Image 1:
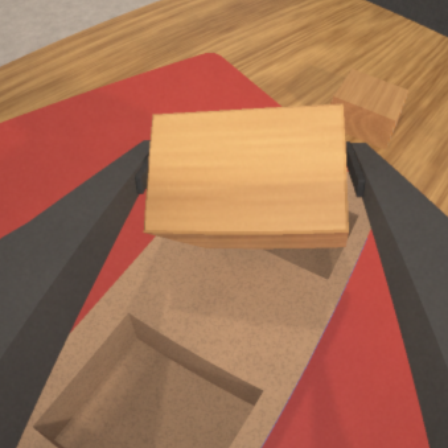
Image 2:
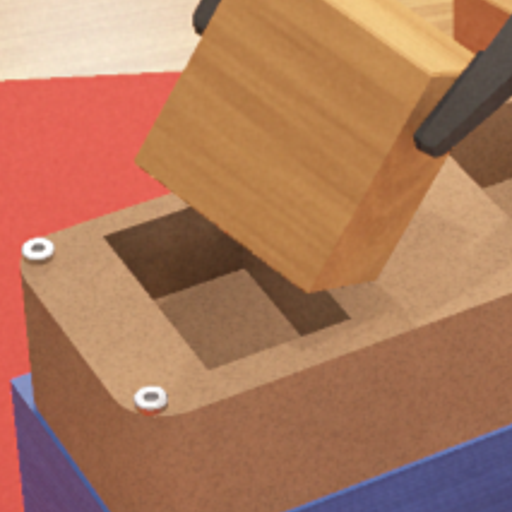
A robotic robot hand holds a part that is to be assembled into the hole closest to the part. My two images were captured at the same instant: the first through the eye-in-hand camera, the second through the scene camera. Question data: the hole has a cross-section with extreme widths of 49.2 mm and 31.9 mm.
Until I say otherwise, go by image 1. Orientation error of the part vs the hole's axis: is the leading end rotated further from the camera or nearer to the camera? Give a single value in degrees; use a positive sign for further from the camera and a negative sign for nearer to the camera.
33
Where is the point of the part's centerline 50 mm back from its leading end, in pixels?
(243, 170)
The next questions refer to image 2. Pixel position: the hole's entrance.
(225, 276)
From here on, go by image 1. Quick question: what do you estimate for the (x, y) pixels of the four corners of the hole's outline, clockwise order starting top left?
(245, 165), (359, 215), (328, 279), (201, 218)
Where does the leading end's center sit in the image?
(274, 205)
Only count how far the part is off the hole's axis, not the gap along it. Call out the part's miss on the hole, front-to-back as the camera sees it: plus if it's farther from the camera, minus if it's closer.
-5 mm
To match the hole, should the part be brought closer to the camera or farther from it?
Farther
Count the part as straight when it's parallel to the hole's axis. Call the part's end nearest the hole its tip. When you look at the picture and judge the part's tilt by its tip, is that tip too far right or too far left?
The tip is too far right.
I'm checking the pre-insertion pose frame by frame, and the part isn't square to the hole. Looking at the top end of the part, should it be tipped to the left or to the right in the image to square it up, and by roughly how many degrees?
To the right, about 9°
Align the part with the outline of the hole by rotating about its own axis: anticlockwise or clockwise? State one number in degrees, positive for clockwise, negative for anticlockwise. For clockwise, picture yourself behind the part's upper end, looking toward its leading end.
26
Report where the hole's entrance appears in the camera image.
(282, 217)
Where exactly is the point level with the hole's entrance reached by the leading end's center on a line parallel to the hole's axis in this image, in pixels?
(270, 227)
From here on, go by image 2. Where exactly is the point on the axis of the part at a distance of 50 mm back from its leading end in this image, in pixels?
(372, 14)
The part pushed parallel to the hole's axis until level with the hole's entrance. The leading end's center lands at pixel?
(256, 272)
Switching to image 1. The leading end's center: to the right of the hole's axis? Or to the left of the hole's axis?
Left
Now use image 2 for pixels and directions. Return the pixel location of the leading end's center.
(254, 223)
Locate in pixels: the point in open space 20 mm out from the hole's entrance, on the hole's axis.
(220, 199)
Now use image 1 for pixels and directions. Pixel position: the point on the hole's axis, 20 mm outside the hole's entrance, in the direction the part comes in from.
(291, 181)
